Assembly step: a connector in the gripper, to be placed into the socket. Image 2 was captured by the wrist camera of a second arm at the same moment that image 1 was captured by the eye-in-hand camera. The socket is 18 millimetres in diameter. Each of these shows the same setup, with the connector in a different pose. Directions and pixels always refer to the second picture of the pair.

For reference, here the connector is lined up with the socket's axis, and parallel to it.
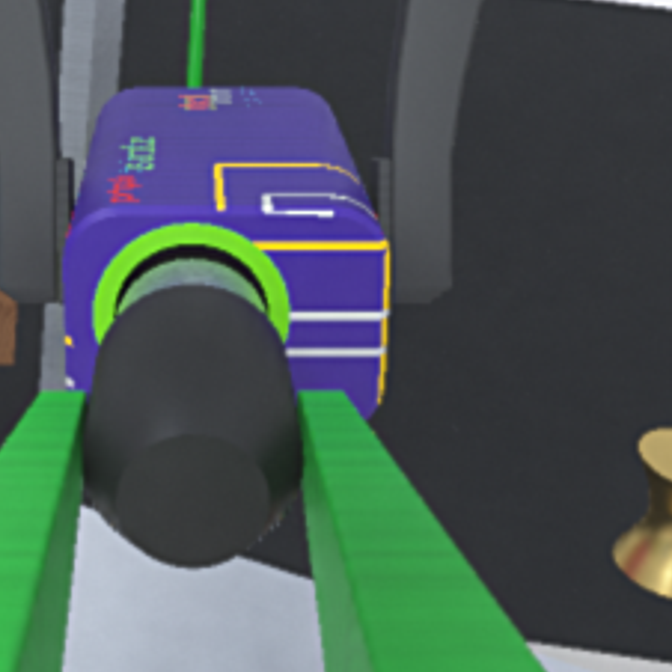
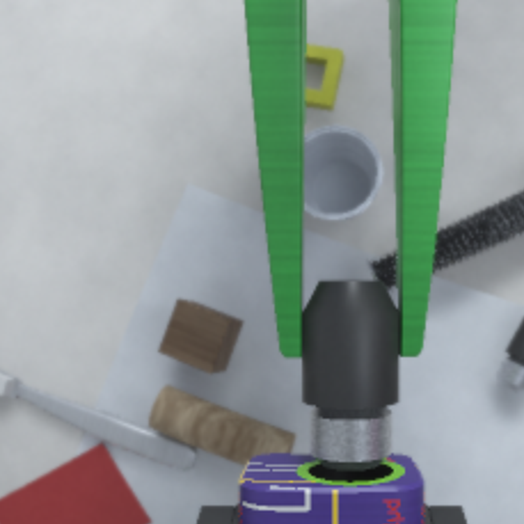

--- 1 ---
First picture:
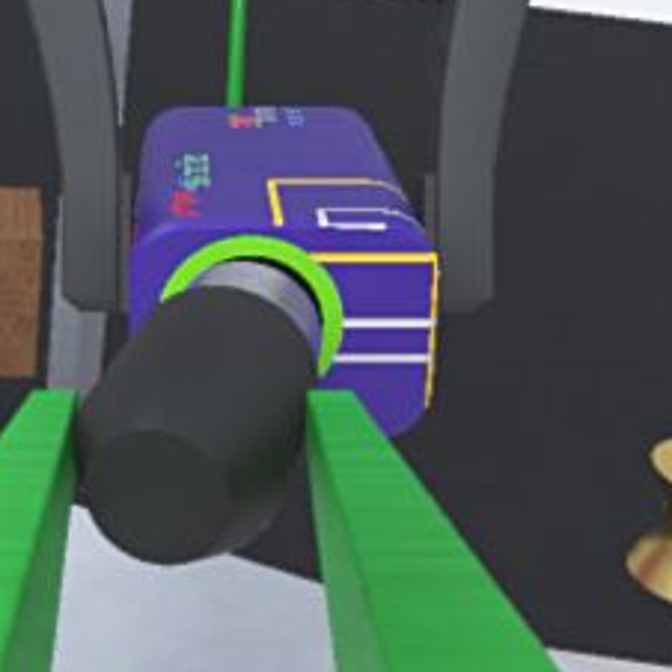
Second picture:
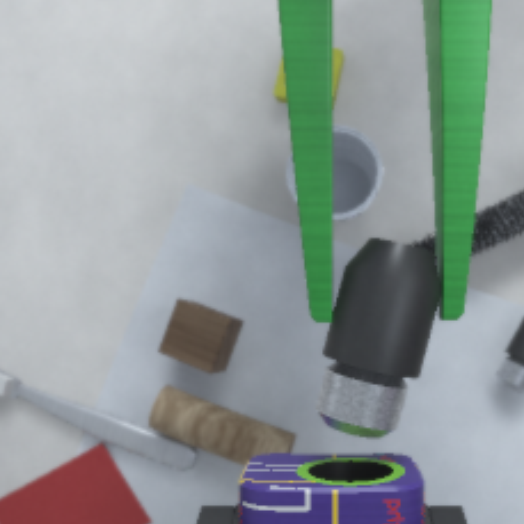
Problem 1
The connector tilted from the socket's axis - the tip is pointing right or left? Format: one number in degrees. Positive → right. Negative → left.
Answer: -14

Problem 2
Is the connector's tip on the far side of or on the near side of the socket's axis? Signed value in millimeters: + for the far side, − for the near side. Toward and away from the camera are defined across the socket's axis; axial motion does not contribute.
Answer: -4
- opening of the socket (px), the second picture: [350, 470]
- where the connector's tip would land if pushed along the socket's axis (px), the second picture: [353, 476]

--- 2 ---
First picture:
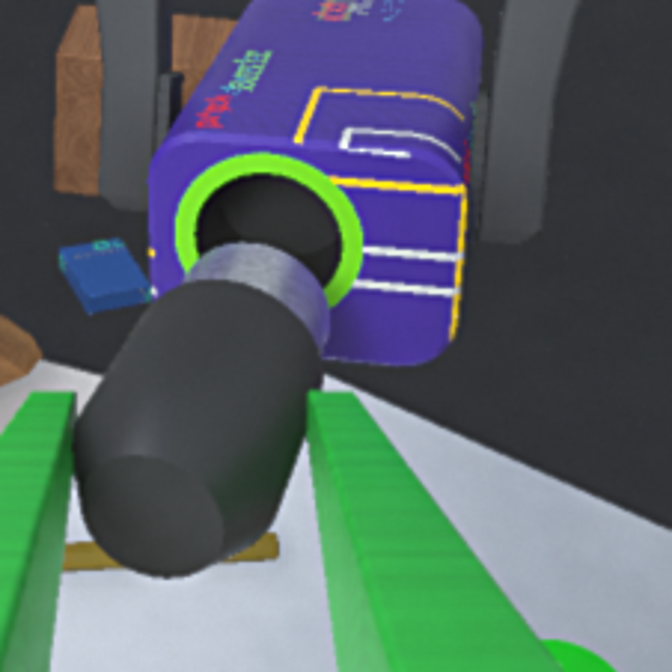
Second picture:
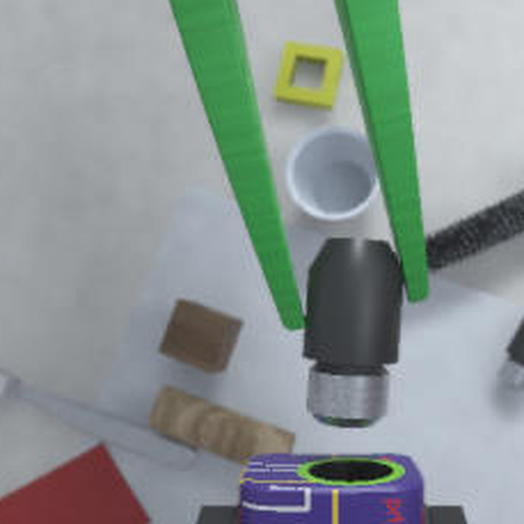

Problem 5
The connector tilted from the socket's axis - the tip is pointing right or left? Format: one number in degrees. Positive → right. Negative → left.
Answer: -4

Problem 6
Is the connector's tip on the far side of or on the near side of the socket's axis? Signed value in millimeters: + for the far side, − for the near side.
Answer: 2
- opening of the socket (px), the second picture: [350, 470]
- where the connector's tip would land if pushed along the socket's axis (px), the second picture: [346, 468]

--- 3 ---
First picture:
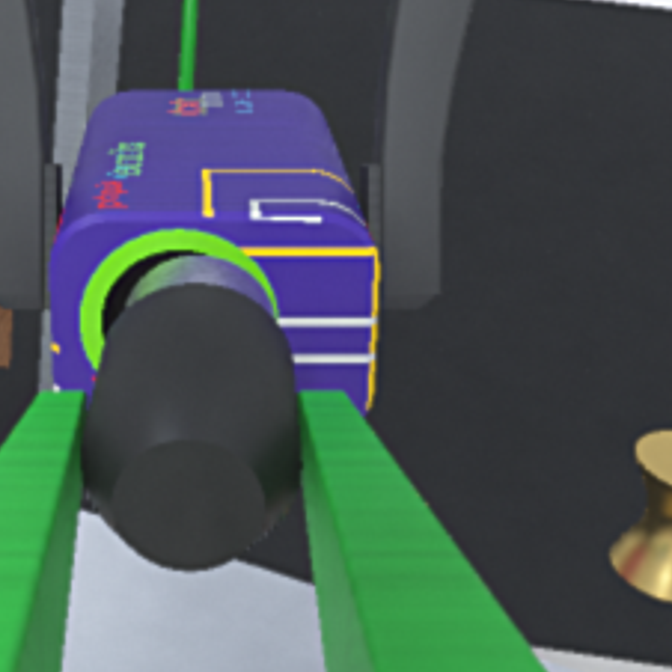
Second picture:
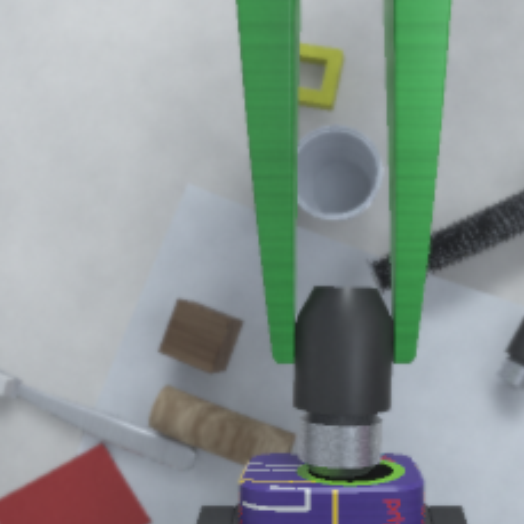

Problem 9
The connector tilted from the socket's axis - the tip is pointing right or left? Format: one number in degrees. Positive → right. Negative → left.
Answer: -2

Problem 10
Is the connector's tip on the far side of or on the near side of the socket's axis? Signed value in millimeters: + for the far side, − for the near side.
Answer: -1
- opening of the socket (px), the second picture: [350, 470]
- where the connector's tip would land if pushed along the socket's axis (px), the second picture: [339, 472]
